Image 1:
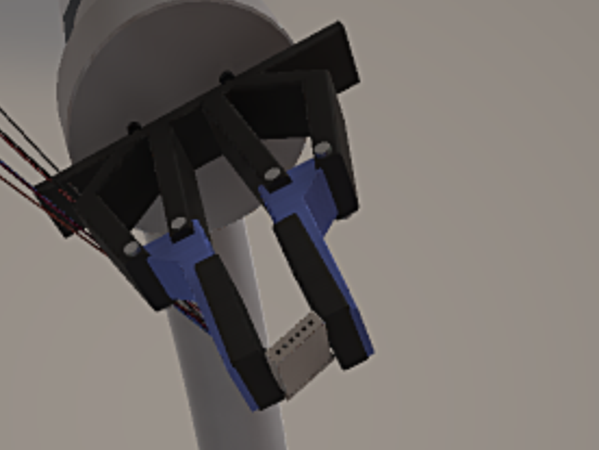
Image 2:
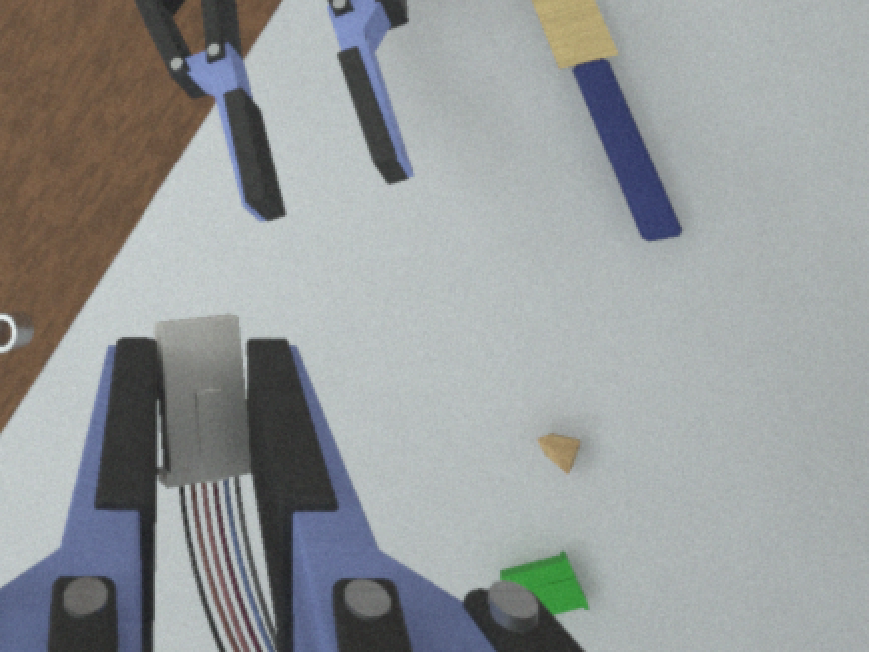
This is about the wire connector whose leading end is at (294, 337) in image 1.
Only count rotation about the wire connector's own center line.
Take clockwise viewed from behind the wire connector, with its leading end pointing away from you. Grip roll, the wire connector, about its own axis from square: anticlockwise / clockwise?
Clockwise

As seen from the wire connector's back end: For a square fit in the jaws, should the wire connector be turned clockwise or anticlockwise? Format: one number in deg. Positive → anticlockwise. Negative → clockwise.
19
